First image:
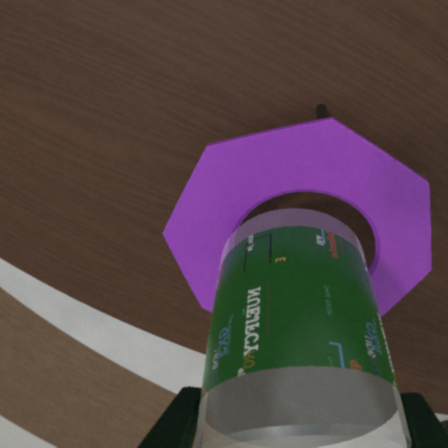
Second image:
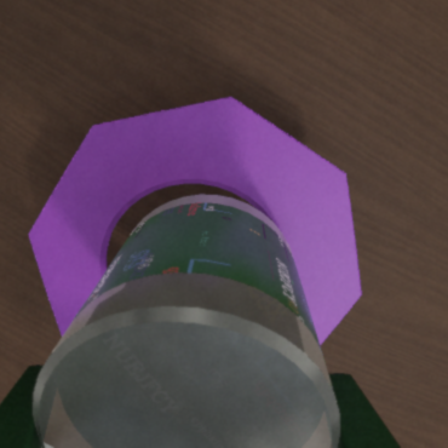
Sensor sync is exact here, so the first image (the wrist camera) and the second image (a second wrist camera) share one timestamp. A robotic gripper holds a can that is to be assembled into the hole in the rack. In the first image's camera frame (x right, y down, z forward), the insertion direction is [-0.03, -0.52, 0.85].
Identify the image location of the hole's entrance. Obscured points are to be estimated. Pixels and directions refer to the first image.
[305, 255]

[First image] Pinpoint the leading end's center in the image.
[292, 264]

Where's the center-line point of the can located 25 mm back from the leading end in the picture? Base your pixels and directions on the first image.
[294, 307]

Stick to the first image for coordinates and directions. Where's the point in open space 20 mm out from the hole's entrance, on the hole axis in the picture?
[305, 286]

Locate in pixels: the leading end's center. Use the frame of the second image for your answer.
[207, 277]

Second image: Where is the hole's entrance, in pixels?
[192, 269]

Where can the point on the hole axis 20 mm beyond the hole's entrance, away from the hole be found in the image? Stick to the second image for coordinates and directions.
[190, 293]

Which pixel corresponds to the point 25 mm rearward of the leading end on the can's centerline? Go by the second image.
[202, 308]

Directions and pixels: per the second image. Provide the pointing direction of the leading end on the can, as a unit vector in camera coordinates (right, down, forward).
[0.06, -0.09, 0.99]

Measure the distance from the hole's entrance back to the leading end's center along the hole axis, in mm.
6.3

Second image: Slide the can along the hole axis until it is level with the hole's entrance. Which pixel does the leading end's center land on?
[207, 270]

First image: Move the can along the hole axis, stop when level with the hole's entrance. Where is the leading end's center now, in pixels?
[292, 255]

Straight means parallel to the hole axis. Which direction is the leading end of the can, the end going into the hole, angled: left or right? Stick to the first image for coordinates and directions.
left

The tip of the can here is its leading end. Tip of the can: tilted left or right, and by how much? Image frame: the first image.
Left by 3°

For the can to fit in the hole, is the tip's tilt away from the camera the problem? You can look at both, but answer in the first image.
No

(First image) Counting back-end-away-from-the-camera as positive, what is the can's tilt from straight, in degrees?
2 degrees

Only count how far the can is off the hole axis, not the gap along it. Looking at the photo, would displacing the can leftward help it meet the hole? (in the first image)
No

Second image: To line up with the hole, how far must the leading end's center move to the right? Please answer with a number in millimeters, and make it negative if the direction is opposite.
-5.5

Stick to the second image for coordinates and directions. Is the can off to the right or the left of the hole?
It's off to the right.
